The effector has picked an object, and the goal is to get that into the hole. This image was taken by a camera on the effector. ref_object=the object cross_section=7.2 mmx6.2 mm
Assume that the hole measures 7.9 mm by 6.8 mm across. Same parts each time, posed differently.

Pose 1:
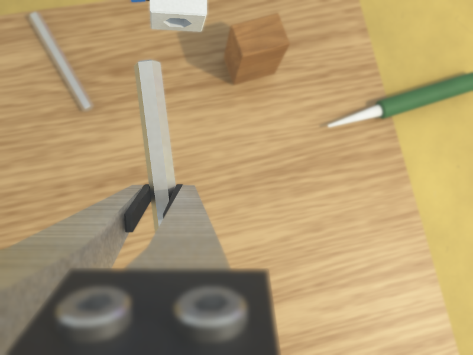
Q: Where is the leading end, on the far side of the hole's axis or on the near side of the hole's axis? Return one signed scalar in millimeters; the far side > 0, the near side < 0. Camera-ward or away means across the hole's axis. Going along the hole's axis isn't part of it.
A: -0.2

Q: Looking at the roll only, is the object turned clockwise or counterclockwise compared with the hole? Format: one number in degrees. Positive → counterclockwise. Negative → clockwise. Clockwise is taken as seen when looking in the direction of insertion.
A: +10
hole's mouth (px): (177, 22)
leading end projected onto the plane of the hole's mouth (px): (147, 20)

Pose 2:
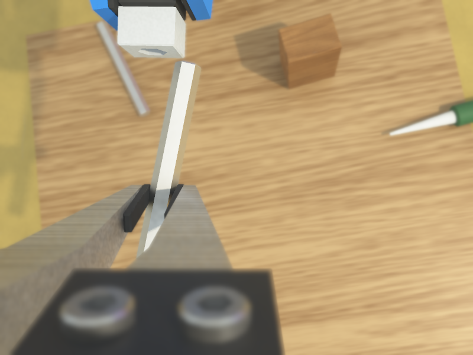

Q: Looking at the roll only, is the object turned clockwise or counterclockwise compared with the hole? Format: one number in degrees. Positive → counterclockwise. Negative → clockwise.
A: -12
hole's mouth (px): (152, 52)
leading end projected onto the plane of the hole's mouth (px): (189, 54)
